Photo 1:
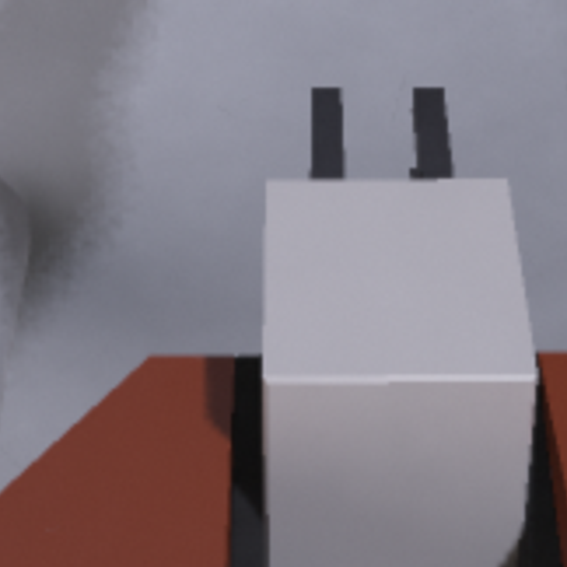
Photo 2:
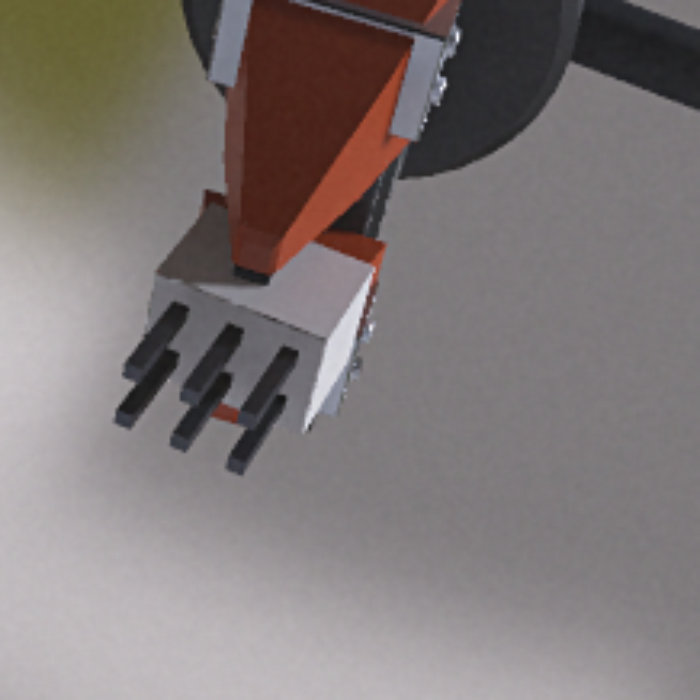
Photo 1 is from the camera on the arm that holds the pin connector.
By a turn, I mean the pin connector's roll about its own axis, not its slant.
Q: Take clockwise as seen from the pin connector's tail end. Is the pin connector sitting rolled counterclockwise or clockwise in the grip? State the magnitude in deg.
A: 0°
